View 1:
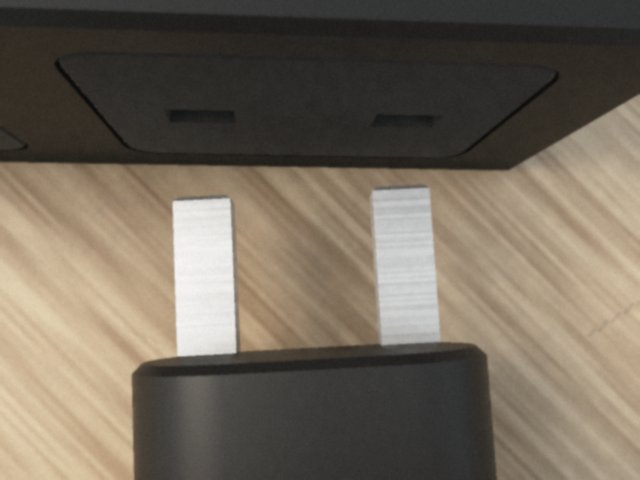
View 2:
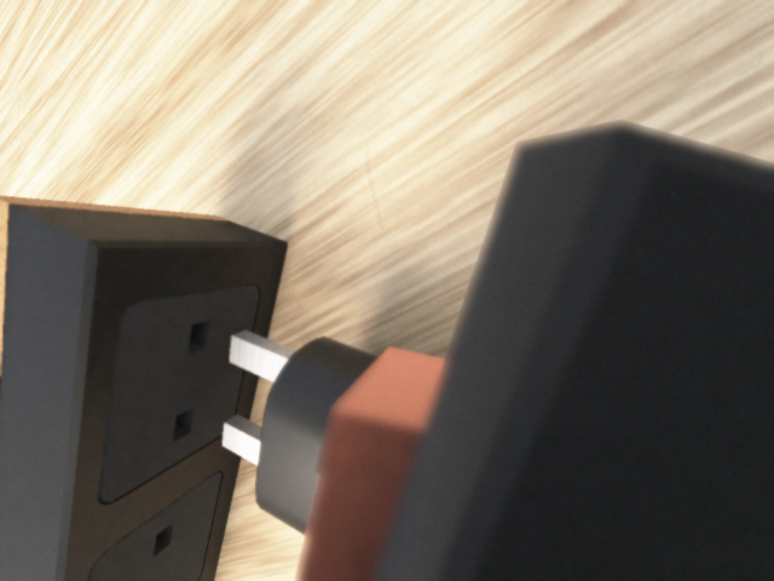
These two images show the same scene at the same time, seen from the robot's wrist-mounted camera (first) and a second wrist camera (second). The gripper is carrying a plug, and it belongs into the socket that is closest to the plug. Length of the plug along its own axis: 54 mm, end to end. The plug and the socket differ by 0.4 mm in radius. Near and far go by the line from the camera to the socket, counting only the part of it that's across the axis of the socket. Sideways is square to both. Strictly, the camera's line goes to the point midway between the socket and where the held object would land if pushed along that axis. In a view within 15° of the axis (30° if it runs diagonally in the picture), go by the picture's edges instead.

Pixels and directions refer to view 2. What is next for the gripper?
Tilt the plug's tail end 2.1° down in the image and 2.3° away from the camera, pivoting on its leading end. Turn it 4.5° clockwise, as seen from its tail end. Move the plug 3.0 mm down in the image and 3.8 mm towards the camera. Then push it straight in.
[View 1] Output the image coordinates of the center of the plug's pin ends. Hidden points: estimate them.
[301, 193]
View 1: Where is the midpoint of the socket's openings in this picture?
[304, 119]
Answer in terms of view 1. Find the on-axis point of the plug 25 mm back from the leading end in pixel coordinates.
[313, 418]
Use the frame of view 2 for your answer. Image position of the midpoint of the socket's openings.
[191, 382]
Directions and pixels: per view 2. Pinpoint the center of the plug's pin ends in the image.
[232, 388]
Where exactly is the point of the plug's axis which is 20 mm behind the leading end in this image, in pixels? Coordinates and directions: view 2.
[304, 423]
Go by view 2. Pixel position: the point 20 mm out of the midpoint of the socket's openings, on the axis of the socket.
[261, 422]
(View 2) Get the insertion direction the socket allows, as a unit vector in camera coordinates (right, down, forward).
[-0.89, -0.33, 0.32]
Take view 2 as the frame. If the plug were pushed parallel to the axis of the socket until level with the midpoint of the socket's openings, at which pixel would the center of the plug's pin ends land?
[208, 375]
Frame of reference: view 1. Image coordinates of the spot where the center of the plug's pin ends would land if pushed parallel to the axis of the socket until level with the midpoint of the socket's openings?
[301, 131]
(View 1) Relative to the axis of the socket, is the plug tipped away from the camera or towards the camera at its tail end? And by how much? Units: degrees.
towards, 0.3°
